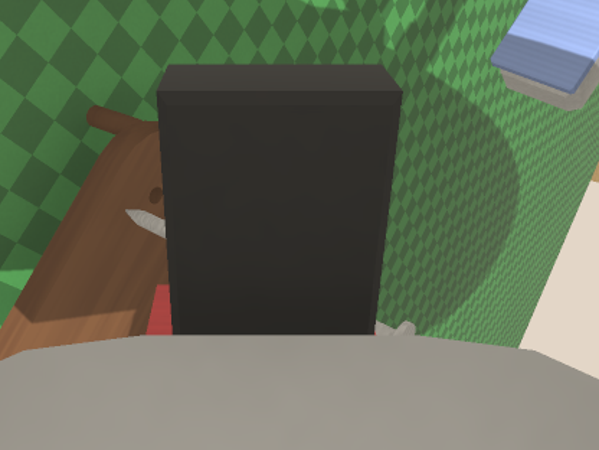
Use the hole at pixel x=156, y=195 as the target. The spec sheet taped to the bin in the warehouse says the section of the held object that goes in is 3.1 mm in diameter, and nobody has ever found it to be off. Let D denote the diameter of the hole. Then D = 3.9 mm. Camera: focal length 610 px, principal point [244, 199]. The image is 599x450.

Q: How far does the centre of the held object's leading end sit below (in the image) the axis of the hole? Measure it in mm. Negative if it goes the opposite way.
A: 5.4
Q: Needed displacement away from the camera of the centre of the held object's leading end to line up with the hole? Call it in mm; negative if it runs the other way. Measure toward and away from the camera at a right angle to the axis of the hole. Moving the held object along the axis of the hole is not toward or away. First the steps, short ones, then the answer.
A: Tip at [126, 210], hole at [156, 195]
Gap along the axis ≈ 0.2 mm
Pushed straight in, it lands at [125, 210]
Its miss has a component of 21.5 px closer to the camera
Scale that way ≈ 3.35 px/mm
Offset = 21.5 / 3.35 = 6.4 mm
So: 6.4
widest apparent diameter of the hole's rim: 18 px
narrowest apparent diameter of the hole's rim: 12 px
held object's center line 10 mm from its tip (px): [158, 226]
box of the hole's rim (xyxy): [149, 186, 162, 204]
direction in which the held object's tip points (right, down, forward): [-0.76, -0.30, 0.58]
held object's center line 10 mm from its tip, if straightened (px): [158, 225]
